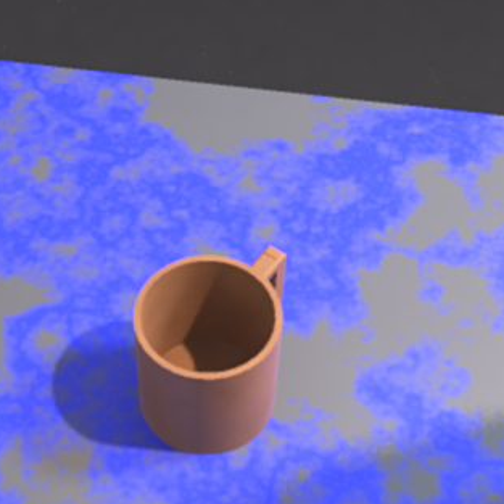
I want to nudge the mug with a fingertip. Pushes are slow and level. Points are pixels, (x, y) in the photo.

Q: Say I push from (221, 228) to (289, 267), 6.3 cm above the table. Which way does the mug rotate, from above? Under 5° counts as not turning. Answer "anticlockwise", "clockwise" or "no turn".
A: clockwise
